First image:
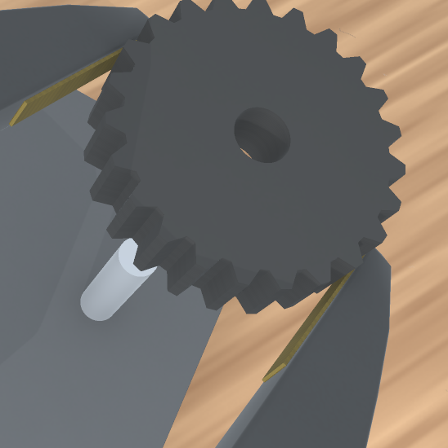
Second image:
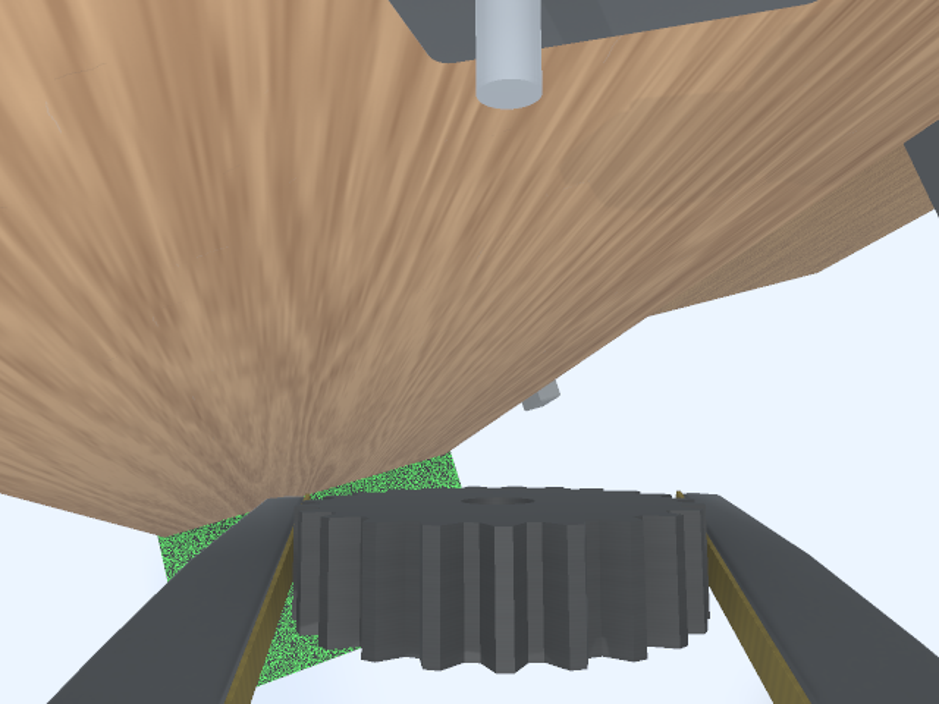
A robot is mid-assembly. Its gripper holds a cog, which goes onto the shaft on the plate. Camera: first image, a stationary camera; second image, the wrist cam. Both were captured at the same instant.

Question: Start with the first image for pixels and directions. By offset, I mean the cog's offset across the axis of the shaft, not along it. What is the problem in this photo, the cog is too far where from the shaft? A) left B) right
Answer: A

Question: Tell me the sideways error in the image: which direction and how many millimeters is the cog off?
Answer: Left, 1.1 mm

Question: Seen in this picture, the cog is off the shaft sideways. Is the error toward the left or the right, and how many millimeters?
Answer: Toward the left, 1.1 mm

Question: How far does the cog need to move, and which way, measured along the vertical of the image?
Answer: 5.0 mm toward the top
